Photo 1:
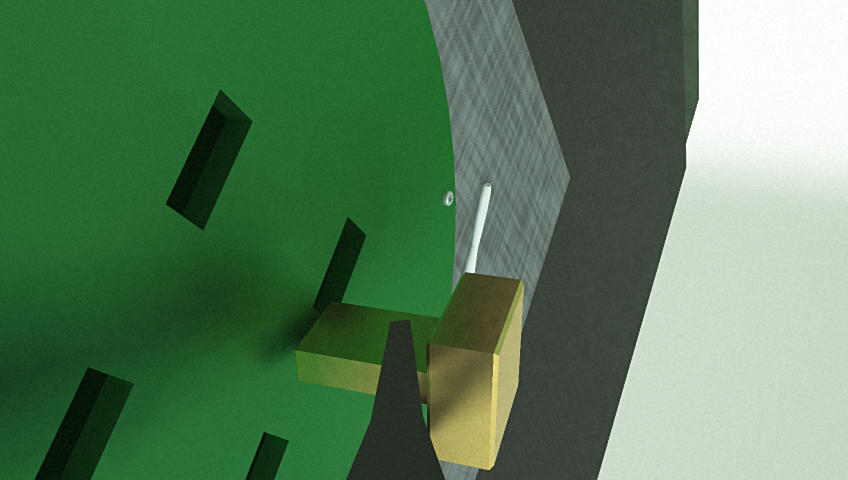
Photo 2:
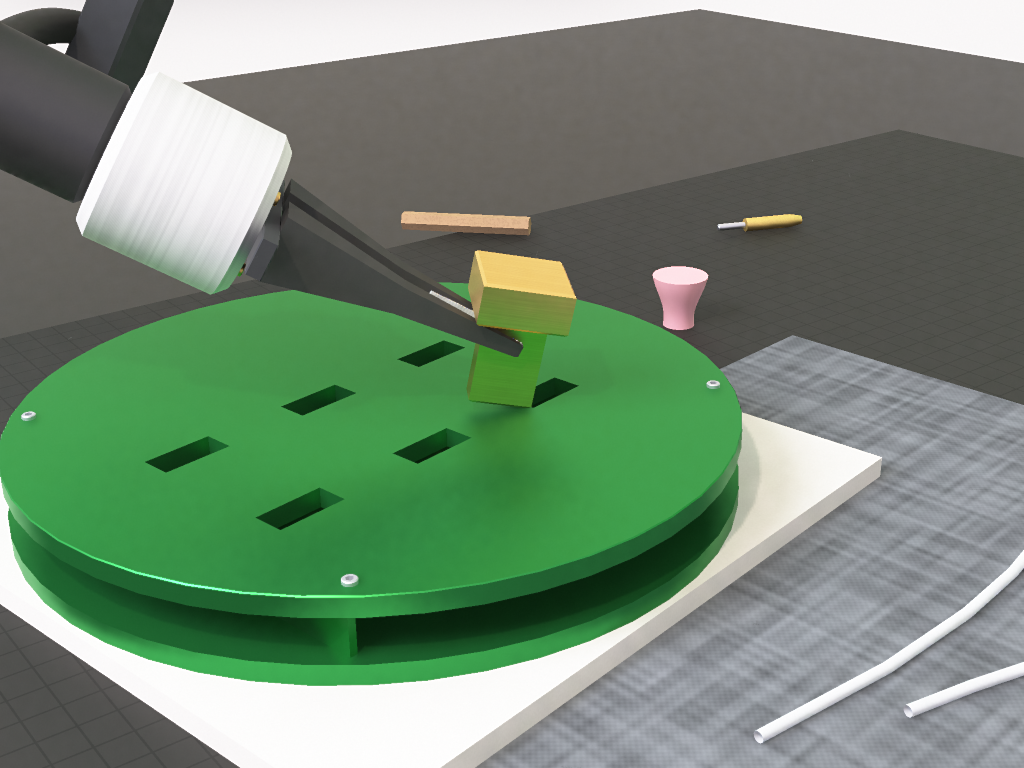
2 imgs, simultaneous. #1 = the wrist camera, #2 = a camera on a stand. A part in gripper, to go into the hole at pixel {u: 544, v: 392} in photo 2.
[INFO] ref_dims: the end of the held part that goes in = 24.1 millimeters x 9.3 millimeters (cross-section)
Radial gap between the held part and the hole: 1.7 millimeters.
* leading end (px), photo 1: (312, 338)
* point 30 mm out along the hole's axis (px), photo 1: (435, 289)
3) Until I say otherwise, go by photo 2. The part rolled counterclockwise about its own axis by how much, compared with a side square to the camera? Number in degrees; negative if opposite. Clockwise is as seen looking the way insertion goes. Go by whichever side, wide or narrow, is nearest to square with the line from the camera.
+11.7
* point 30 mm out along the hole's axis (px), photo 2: (544, 320)
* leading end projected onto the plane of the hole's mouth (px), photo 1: (304, 336)
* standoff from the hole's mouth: 2.5 mm
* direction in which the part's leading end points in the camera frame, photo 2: [-0.19, 0.89, 0.42]
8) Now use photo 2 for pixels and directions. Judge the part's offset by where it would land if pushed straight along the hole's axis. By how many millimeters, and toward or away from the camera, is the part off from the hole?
13.0 mm toward the camera.
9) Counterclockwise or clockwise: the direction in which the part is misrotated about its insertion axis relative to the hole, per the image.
clockwise
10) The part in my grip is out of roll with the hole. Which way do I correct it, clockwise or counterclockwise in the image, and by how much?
Counterclockwise, by 41.1°.
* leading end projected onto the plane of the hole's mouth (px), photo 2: (498, 406)
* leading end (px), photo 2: (498, 400)
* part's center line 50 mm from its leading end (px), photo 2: (523, 279)
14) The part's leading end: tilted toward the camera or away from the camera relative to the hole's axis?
away
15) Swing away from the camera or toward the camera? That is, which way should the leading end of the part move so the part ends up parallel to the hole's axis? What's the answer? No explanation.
toward
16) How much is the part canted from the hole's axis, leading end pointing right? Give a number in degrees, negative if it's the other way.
-11.6
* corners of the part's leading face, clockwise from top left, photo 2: (469, 393), (524, 399), (527, 408), (470, 401)
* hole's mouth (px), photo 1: (340, 269)
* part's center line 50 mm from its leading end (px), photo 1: (497, 370)
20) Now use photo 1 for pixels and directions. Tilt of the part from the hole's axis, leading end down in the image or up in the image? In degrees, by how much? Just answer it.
down, 4.1°
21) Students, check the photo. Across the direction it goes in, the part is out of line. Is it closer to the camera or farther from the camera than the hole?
Closer
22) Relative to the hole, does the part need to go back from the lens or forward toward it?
Back from the lens, 9.3 mm.
